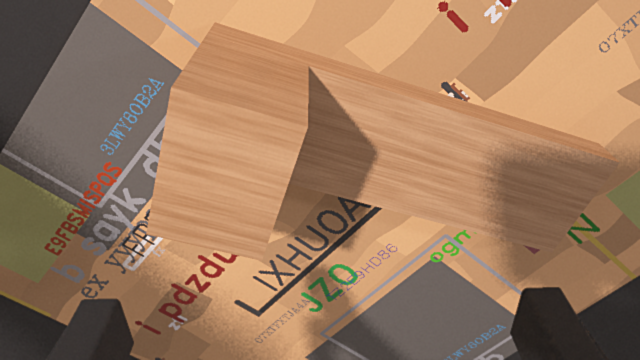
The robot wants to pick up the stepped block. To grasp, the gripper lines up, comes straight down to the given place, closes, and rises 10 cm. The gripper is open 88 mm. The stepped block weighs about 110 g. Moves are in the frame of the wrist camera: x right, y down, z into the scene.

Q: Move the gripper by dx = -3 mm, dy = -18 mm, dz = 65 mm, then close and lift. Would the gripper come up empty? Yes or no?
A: Yes

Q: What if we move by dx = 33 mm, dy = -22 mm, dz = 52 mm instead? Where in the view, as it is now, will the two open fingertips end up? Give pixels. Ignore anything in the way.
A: (289, 210) and (551, 203)

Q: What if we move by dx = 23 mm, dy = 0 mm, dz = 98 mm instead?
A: (273, 254) and (476, 249)

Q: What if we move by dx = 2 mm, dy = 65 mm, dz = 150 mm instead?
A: (241, 359) and (405, 355)

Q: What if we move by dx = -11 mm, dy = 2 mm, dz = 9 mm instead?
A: (99, 318) and (457, 309)

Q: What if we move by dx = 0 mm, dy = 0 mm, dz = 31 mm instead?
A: (171, 289) and (471, 282)

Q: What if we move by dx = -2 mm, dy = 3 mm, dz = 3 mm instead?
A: (126, 330) and (501, 320)
